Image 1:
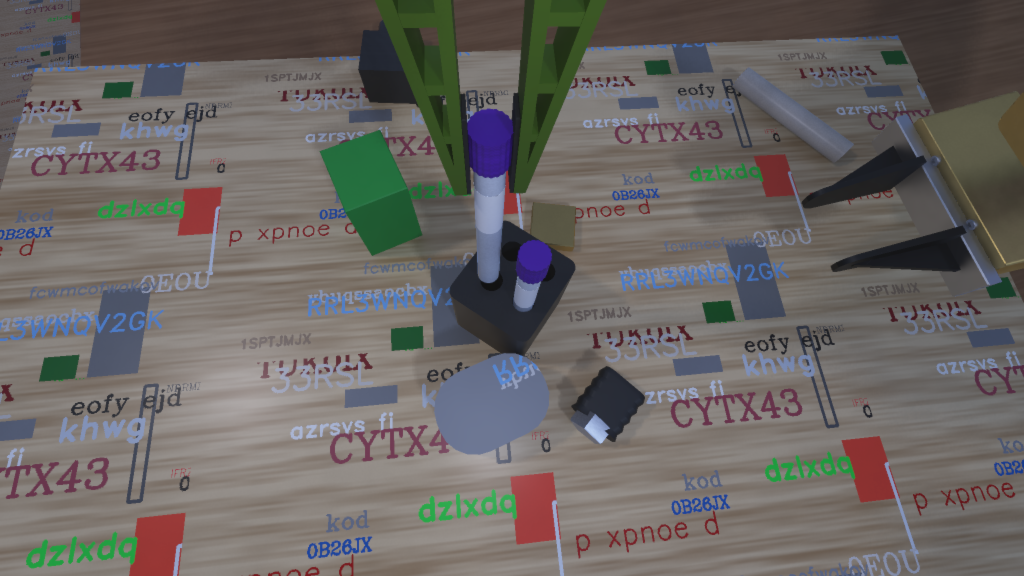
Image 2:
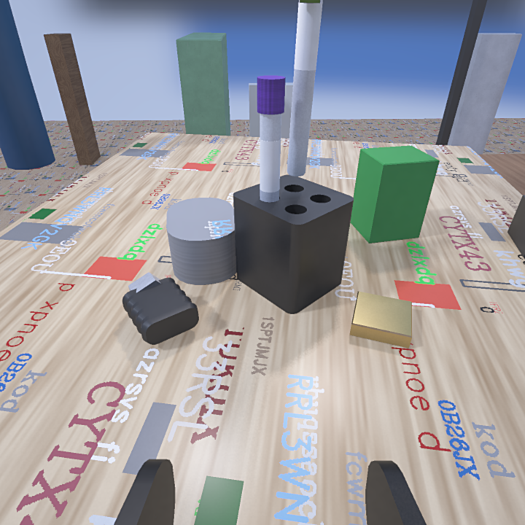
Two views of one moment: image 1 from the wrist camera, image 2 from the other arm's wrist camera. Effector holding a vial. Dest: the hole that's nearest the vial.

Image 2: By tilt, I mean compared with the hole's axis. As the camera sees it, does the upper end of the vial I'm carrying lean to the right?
Yes

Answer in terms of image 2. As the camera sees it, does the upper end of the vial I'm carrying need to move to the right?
No

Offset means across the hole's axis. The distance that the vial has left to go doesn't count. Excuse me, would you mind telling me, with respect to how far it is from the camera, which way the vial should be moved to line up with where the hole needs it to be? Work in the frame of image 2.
Nearer the camera

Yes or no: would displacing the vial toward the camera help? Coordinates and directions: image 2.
Yes
